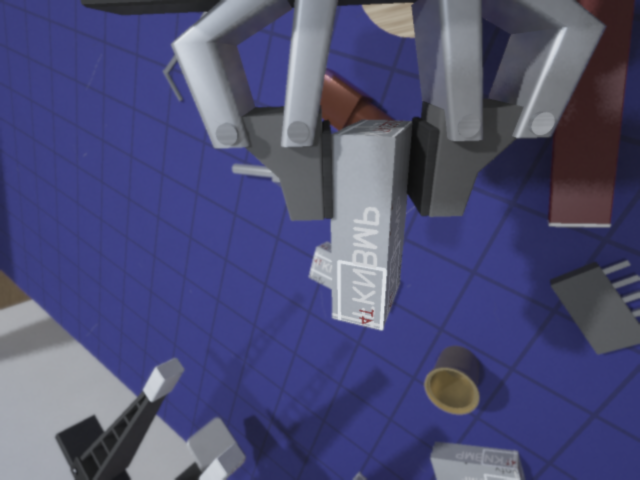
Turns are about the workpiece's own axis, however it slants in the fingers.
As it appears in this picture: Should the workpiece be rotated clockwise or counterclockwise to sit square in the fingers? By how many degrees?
counterclockwise, 21.9°
